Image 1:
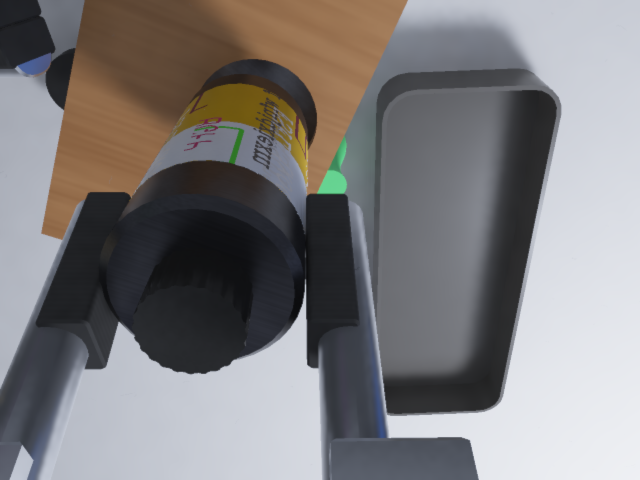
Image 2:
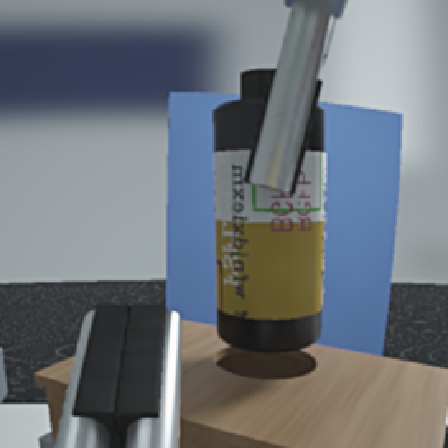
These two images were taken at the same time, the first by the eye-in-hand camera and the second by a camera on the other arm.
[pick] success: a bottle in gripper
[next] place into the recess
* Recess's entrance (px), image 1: (256, 120)
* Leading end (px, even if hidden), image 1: (246, 134)
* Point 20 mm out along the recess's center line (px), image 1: (251, 144)
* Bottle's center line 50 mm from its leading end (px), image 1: (225, 205)
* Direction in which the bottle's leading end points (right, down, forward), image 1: [-0.01, -0.51, 0.86]
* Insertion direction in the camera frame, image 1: [-0.02, -0.55, 0.84]
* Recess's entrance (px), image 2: (265, 359)
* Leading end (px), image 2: (269, 337)
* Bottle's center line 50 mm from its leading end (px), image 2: (269, 205)
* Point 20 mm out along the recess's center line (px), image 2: (268, 310)
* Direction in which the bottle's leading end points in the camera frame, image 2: [0.02, 0.94, 0.33]
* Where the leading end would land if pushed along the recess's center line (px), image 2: (267, 362)
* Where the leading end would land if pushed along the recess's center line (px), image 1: (248, 122)
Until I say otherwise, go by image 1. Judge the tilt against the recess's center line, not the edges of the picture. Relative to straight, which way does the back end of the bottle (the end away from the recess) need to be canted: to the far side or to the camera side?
Far side
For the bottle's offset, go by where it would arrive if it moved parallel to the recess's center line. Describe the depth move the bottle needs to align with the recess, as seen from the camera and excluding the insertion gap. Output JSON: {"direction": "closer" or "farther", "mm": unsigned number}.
{"direction": "closer", "mm": 1.4}
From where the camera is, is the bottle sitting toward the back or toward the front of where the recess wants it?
back
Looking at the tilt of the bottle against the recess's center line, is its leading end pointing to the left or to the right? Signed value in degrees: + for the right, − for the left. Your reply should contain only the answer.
+1
